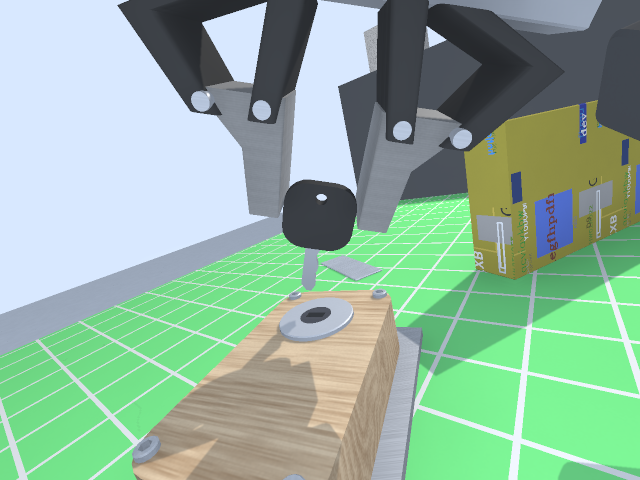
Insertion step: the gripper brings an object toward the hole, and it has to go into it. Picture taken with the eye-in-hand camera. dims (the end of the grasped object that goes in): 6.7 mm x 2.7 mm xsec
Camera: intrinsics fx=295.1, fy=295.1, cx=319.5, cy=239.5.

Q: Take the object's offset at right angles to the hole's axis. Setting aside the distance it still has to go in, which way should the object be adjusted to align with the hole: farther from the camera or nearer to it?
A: Nearer

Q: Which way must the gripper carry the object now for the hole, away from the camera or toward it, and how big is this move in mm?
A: Toward the camera, 5 mm.

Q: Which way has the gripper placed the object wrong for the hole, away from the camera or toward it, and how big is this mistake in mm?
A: Away from the camera, 5 mm.

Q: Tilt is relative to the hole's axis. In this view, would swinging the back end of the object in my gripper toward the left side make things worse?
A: No

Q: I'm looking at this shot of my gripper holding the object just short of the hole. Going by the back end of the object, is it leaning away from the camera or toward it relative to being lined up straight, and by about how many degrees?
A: Toward the camera, 21°

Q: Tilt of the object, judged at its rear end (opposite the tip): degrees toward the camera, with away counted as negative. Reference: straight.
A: 21°

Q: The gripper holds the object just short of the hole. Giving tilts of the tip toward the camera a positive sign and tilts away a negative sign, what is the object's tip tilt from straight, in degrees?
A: -21°
